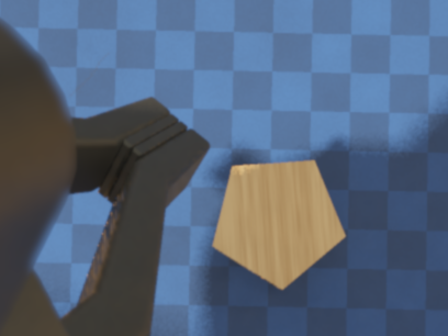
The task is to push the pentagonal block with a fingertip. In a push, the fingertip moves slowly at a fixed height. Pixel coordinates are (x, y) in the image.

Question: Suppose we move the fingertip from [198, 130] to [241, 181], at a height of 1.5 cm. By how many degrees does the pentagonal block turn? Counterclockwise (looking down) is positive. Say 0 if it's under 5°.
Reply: 0
